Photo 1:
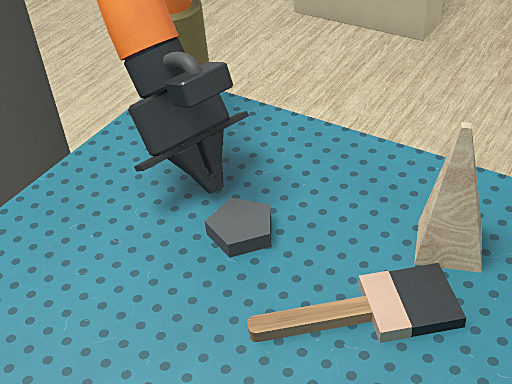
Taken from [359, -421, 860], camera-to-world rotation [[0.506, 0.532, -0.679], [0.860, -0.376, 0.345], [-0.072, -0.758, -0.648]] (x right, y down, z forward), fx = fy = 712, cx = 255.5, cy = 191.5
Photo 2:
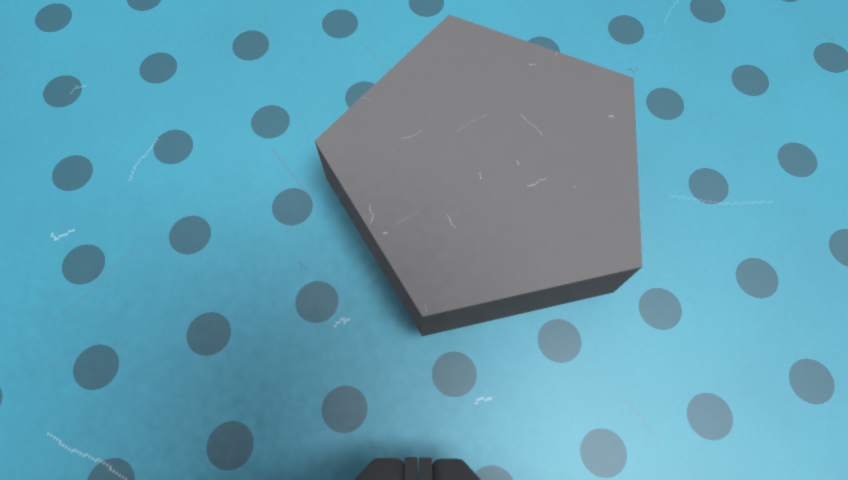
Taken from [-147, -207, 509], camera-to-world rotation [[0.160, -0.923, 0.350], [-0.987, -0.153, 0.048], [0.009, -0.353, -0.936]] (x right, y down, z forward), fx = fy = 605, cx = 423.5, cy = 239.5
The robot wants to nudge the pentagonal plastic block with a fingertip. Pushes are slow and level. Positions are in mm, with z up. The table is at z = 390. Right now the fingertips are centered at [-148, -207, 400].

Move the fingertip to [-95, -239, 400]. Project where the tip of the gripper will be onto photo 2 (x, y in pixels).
[622, 220]

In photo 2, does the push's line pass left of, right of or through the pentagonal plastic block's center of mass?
Right of it

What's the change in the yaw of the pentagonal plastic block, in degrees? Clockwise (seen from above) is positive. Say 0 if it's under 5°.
-25
